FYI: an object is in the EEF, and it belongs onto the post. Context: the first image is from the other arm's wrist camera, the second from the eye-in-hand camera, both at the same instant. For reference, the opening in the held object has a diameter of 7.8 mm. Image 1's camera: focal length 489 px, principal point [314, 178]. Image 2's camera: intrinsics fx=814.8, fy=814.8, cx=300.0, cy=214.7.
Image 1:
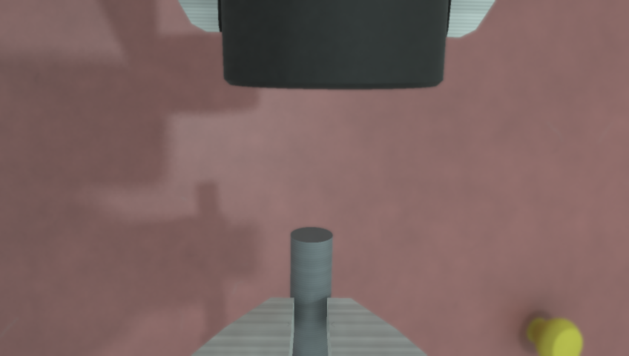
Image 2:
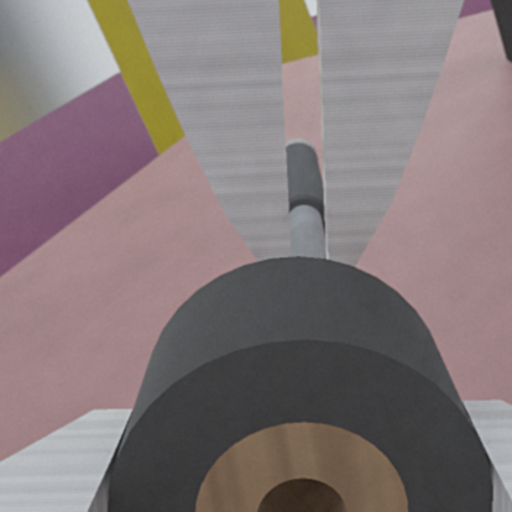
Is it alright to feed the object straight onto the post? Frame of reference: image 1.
No. Move the object 2.9 mm to the left. Then guide it straight on.
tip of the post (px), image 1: [311, 234]
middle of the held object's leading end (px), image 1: [332, 84]
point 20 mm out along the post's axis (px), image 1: [313, 116]
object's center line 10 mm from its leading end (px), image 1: [333, 16]
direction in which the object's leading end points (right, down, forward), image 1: [-0.01, 0.97, 0.23]
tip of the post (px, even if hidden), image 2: [313, 314]
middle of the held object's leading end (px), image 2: [295, 395]
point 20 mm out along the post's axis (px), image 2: [319, 375]
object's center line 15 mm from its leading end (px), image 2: [299, 471]
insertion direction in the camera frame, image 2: [-0.02, -0.24, 0.97]
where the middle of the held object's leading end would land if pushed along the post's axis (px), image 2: [292, 314]
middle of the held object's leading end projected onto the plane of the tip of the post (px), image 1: [328, 235]
